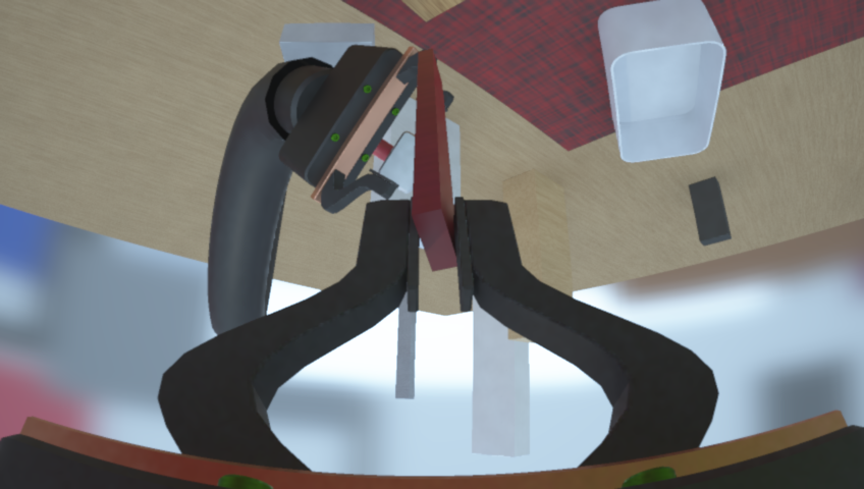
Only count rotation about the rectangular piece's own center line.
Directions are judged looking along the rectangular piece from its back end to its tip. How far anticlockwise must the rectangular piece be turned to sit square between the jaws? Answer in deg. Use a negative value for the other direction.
-15

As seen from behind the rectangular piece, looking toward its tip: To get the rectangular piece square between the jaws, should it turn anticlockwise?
No

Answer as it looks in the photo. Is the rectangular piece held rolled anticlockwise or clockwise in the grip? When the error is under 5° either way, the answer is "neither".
Anticlockwise

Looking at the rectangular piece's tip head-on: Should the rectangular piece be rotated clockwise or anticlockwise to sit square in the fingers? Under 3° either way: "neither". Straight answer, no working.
Anticlockwise
